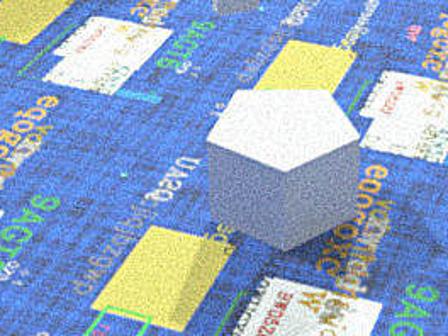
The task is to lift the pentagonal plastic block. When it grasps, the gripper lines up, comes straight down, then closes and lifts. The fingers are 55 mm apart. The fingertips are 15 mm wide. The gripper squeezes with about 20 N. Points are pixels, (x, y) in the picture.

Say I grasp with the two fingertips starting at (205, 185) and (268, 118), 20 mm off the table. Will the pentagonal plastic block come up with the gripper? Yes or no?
Yes
